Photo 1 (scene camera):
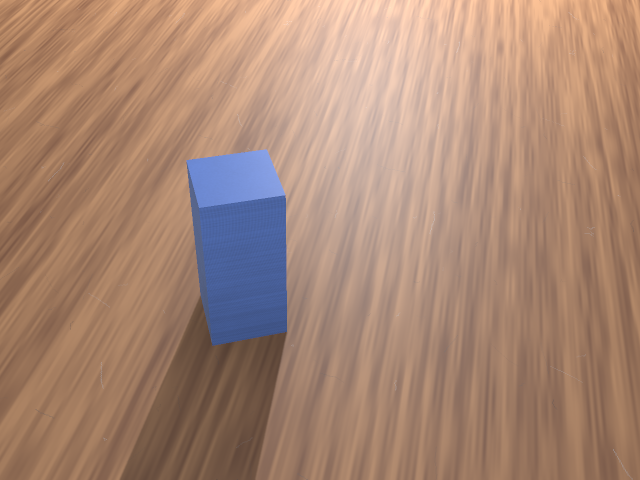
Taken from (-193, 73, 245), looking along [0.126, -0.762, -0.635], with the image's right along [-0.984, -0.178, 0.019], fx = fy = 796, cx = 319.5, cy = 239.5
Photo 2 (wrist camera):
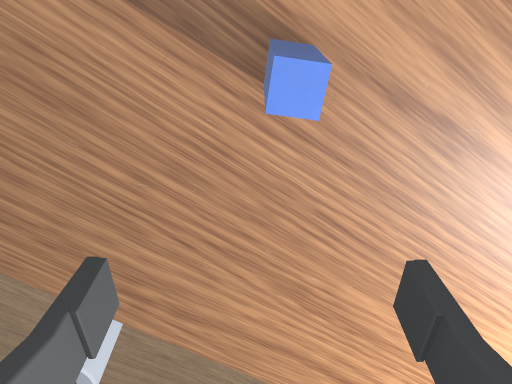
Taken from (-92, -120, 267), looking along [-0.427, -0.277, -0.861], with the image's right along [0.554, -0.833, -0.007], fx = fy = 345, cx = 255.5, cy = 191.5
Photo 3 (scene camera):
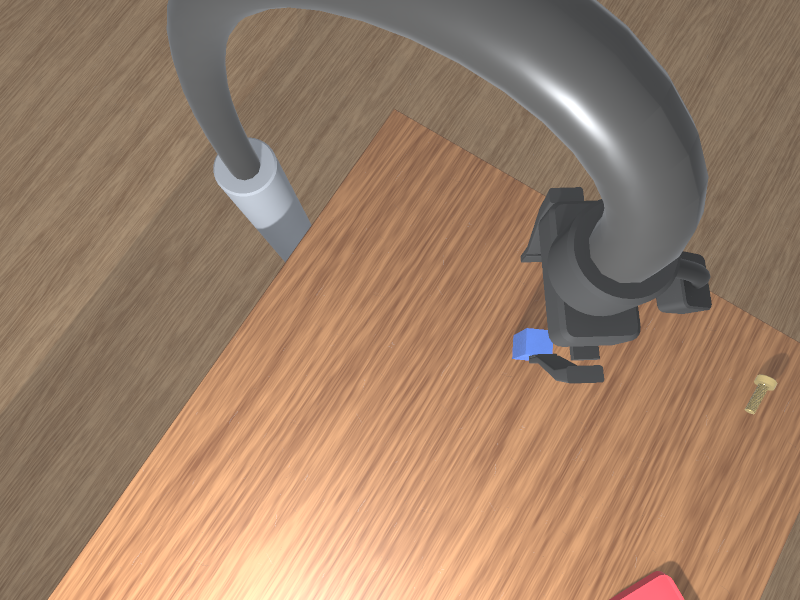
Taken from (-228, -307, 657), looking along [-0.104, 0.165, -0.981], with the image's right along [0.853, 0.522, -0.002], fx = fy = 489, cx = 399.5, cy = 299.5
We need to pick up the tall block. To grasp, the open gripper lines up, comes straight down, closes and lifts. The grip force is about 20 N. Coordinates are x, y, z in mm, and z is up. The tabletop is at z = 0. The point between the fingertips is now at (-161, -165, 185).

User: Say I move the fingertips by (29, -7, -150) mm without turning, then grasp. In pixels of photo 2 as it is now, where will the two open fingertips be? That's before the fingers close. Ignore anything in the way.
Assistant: (221, 96) and (359, 97)

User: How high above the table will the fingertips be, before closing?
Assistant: 35 mm

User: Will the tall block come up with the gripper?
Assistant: Yes

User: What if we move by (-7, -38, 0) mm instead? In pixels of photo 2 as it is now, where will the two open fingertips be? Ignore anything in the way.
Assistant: (205, 335) and (459, 337)

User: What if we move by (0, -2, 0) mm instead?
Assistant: (119, 283) and (402, 285)

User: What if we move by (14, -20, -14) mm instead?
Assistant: (195, 251) and (452, 253)

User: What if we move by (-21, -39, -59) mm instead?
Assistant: (209, 254) and (384, 255)

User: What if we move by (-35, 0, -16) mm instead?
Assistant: (95, 304) and (322, 306)
